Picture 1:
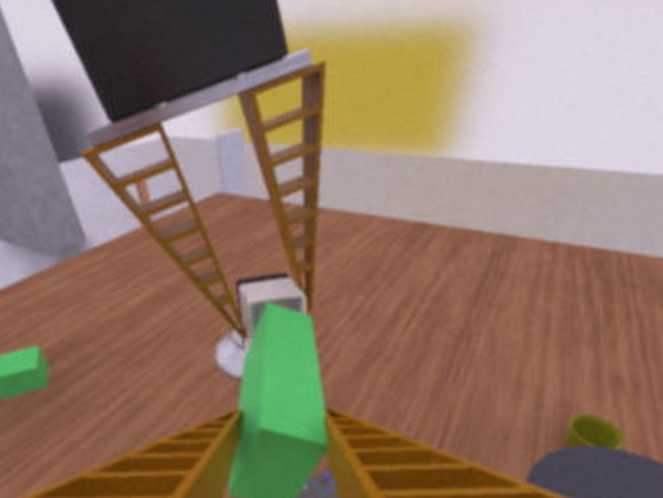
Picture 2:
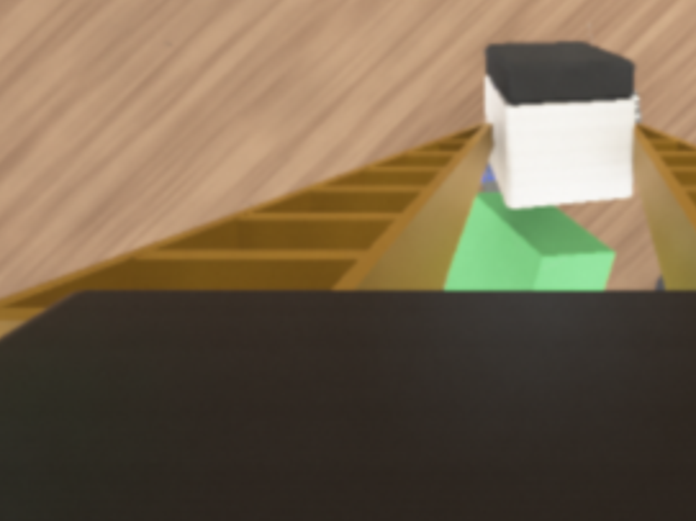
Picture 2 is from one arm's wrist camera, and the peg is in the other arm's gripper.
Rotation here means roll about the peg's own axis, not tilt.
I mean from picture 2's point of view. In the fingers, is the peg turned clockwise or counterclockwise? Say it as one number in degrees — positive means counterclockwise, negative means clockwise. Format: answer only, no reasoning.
+22
